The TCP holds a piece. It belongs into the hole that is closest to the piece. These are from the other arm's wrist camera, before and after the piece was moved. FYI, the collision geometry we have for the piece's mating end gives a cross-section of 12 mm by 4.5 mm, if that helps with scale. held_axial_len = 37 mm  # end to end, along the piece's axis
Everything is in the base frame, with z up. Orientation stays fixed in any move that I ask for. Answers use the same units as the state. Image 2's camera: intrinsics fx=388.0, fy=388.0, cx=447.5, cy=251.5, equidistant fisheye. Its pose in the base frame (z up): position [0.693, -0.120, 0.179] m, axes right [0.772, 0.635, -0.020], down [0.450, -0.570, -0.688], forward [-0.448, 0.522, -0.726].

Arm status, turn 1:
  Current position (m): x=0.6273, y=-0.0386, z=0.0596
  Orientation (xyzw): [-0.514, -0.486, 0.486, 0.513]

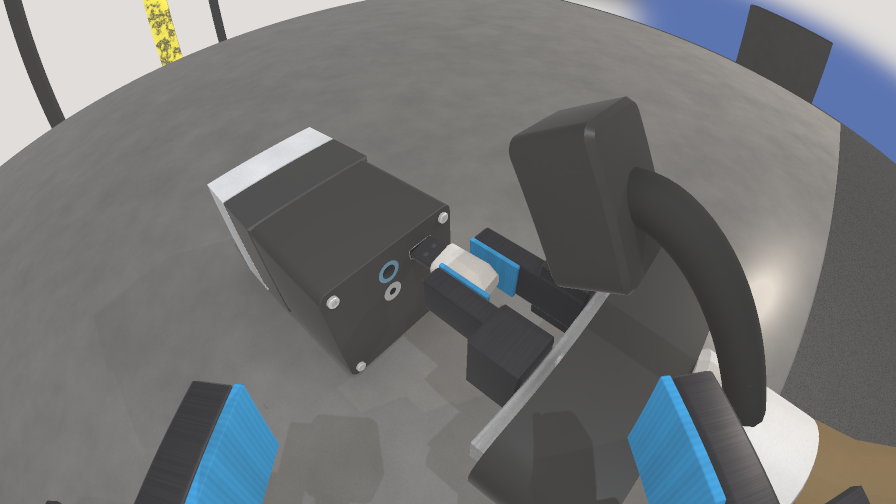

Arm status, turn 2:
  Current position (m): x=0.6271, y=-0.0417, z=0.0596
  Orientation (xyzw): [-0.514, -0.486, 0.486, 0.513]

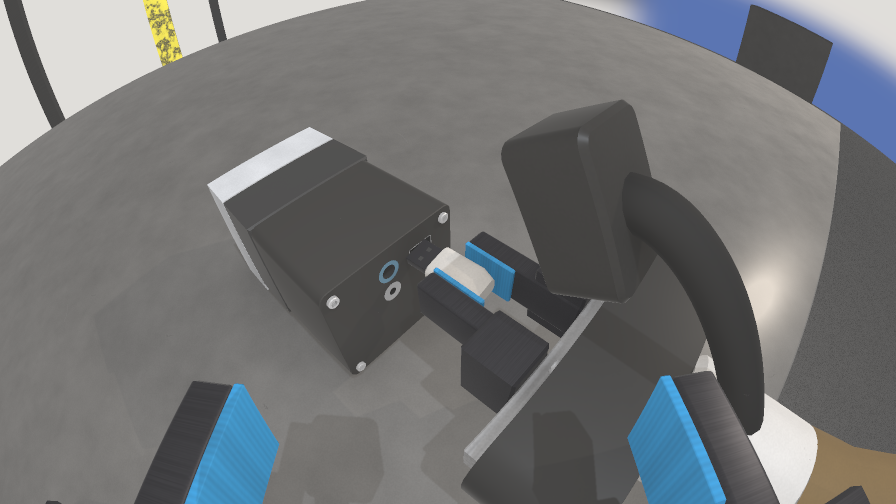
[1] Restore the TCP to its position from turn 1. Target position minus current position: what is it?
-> x=0.0002, y=0.0031, z=0.0000
